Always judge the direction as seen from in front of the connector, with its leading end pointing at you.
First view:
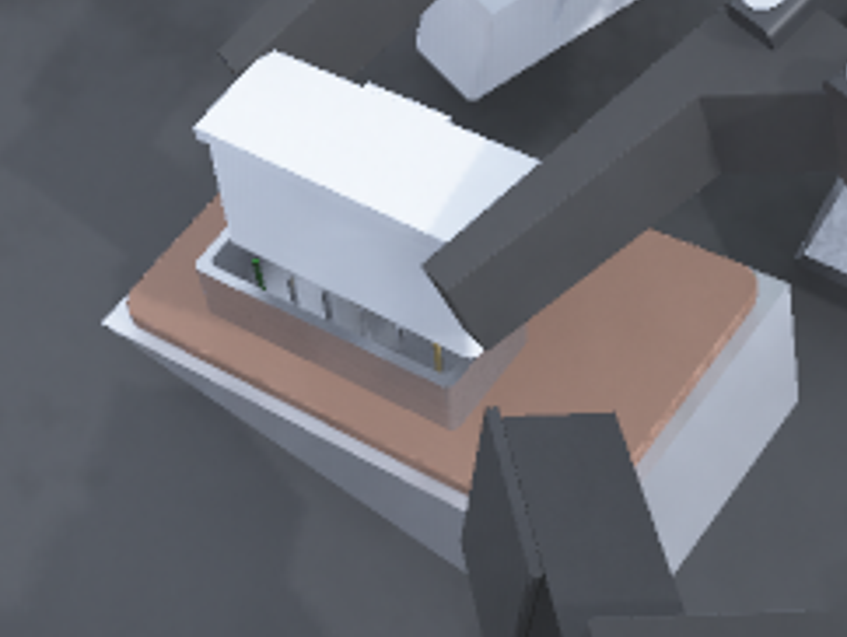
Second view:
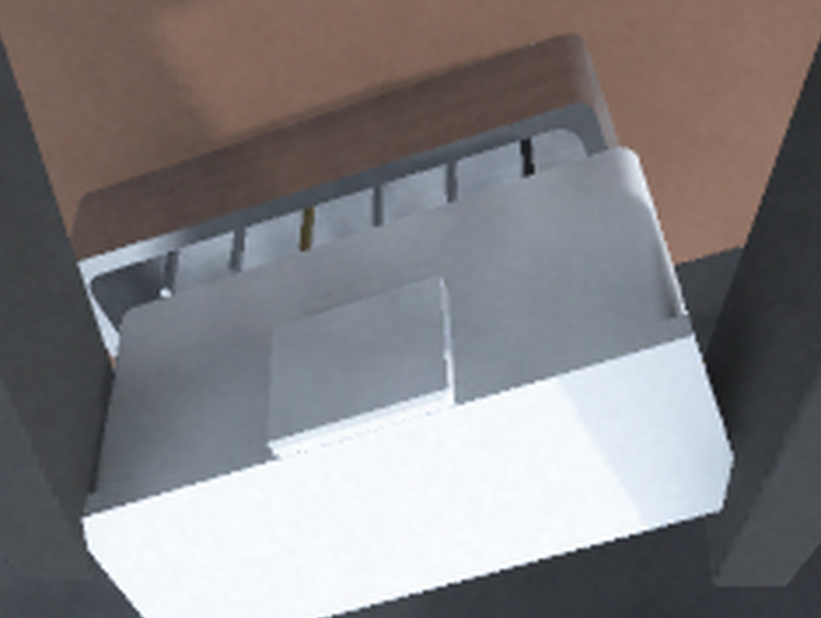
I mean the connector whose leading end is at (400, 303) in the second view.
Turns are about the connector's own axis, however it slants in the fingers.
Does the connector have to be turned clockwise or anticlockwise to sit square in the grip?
Anticlockwise

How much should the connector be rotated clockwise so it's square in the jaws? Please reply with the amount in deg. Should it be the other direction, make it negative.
-22
